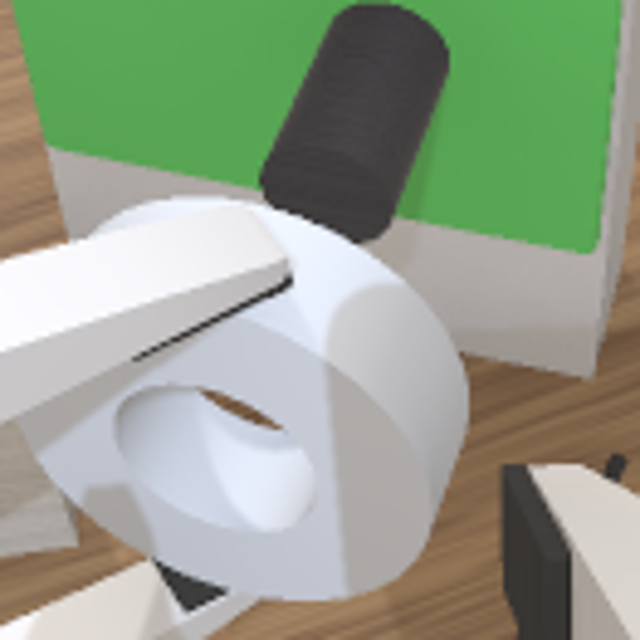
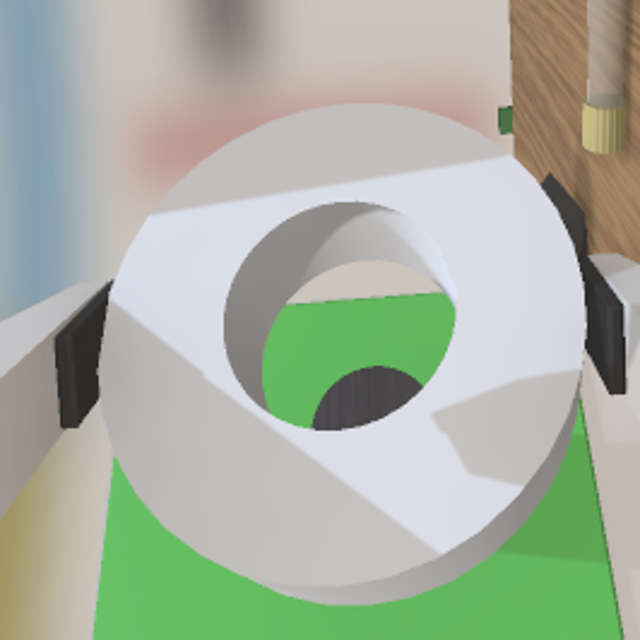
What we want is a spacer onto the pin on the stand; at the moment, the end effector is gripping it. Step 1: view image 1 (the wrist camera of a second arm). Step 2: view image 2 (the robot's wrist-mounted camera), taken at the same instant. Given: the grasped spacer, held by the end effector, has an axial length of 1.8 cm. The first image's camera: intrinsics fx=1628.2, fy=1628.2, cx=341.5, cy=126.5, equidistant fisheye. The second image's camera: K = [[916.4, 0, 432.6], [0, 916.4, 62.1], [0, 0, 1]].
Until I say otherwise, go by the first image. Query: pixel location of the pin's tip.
(326,196)
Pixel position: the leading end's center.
(263,361)
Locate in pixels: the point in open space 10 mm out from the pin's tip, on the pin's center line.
(304,248)
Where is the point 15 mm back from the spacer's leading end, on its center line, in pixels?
(221,445)
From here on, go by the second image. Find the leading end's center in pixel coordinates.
(364,357)
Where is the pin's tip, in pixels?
(375,430)
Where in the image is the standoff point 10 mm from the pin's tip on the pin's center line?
(372,410)
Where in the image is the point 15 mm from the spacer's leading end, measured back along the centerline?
(343,315)
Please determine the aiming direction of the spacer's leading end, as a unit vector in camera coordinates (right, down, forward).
[0.10, 0.58, 0.81]
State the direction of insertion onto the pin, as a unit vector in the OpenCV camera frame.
[0.00, 0.60, 0.80]
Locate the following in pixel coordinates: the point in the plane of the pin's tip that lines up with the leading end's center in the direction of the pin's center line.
(375,424)
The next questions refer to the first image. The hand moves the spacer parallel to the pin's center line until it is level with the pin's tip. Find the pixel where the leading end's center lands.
(332,198)
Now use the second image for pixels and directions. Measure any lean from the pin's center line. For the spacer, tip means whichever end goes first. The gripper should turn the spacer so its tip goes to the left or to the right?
So the tip goes to the left.
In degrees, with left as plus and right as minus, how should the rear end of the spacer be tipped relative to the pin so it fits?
-5.9°
